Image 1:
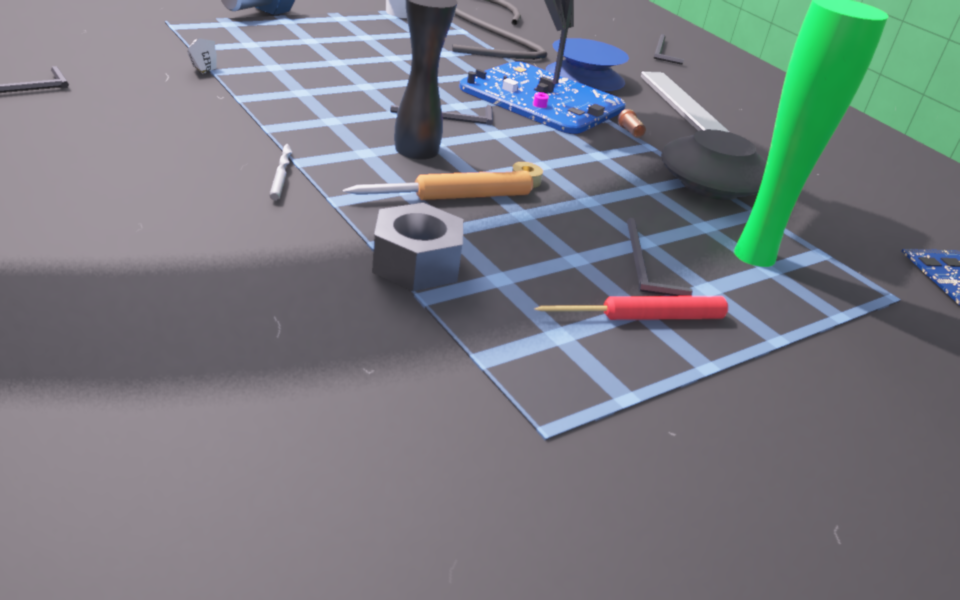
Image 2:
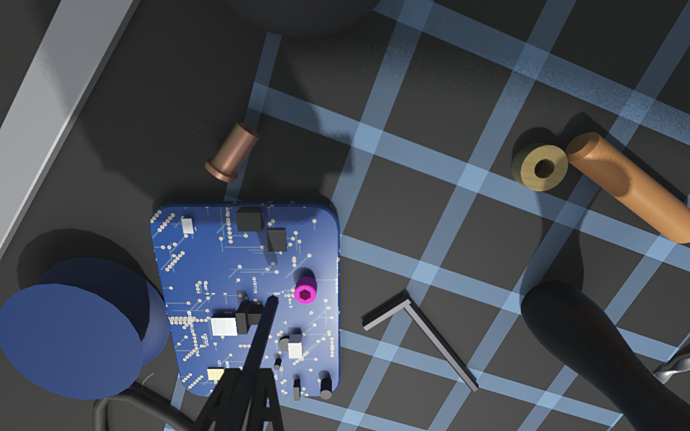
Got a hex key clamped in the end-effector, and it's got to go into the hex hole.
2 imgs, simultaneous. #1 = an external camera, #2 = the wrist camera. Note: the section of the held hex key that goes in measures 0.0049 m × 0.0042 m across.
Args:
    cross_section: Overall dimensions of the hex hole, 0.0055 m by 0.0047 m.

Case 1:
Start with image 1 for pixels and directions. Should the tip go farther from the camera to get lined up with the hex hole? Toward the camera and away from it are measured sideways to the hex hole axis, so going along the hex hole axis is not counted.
No

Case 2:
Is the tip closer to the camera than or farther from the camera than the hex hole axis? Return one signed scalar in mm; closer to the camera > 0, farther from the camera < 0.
-9.1

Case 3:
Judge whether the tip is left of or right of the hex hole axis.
Right

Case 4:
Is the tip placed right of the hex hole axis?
Yes

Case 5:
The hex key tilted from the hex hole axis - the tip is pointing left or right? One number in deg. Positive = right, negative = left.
+1
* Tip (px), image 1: [555, 83]
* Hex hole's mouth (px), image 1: [541, 95]
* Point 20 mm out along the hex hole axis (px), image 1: [547, 66]
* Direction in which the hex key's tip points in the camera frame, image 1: [-0.11, 0.82, 0.57]
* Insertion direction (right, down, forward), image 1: [-0.13, 0.81, 0.57]
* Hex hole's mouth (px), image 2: [304, 294]
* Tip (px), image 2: [273, 299]
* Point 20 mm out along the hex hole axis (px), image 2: [298, 325]
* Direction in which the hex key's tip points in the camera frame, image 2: [-0.01, -0.34, 0.94]
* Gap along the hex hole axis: 6.6 mm
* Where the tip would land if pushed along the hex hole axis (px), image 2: [276, 290]
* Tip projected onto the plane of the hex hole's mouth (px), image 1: [553, 92]
